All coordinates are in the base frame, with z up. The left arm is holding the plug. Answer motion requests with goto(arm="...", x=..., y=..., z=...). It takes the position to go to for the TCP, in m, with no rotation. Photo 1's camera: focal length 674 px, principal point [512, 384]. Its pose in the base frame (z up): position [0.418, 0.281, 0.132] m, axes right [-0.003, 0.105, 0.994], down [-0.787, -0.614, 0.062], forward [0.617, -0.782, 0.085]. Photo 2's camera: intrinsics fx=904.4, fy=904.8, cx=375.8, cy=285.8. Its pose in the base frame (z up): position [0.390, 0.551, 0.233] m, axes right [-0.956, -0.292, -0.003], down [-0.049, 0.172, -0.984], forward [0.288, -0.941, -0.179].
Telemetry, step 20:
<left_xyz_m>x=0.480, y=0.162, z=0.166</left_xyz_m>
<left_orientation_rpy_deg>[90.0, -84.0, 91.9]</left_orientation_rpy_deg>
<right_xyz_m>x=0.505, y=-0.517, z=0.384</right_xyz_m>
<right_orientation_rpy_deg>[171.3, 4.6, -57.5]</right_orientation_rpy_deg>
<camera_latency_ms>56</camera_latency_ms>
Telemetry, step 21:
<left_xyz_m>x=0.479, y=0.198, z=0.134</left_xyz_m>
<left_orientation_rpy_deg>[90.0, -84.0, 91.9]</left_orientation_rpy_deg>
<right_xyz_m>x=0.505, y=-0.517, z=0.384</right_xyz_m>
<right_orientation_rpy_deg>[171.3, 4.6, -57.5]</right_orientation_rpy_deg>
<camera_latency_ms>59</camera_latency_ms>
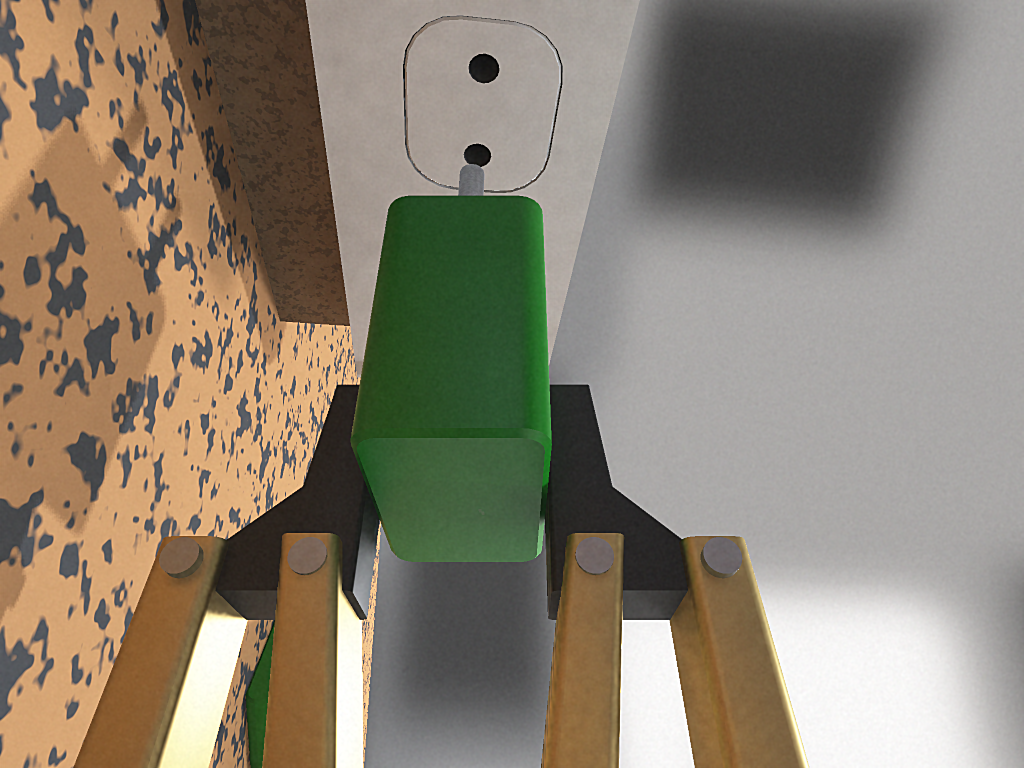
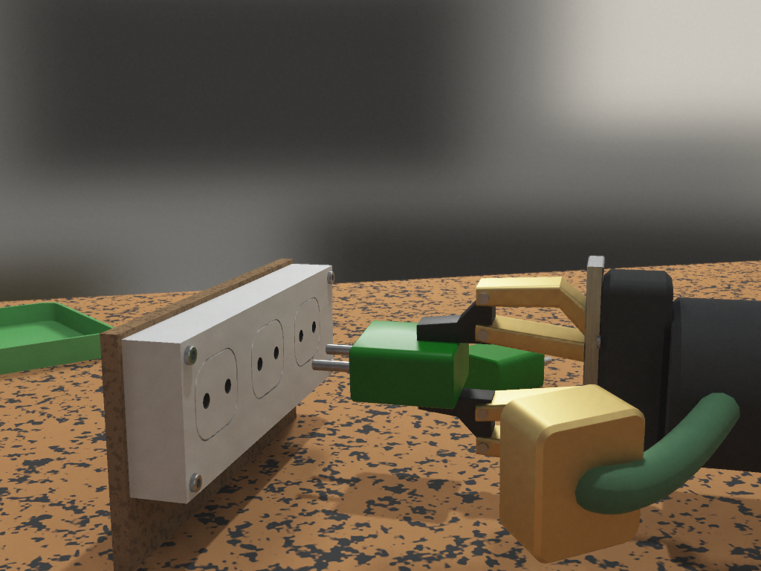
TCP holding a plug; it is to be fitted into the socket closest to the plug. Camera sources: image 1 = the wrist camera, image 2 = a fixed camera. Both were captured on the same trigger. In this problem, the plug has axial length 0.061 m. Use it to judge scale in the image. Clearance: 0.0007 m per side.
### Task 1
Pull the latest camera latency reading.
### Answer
59 ms
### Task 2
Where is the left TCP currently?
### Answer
x=0.479, y=0.198, z=0.134
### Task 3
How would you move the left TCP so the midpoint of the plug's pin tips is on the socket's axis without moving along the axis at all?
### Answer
goto(arm="left", x=0.479, y=0.206, z=0.134)
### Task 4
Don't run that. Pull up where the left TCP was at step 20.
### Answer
x=0.480, y=0.162, z=0.166
